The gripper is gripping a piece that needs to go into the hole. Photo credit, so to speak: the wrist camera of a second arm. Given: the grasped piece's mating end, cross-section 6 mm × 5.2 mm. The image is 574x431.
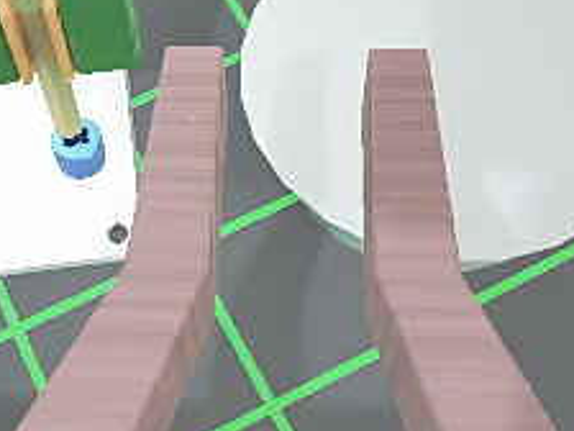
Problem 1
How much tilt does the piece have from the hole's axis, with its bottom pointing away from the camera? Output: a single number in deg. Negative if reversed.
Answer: 0
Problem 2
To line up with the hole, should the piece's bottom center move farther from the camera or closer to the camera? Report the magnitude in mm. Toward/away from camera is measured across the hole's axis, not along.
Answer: Farther, 2.3 mm
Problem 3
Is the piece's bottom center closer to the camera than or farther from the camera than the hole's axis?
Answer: Closer
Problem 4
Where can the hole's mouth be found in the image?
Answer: (75, 137)
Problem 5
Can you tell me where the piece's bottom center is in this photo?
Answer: (69, 127)
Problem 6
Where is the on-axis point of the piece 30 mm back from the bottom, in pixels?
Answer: (40, 36)
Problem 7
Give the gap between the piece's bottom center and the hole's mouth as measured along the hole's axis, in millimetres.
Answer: 7.8 mm
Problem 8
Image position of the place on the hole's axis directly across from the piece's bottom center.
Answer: (69, 117)
